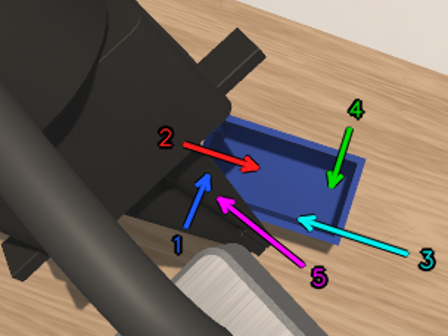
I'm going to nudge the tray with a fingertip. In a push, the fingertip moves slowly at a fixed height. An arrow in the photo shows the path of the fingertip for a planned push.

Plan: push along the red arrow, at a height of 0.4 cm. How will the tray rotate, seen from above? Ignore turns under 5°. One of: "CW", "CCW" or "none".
none
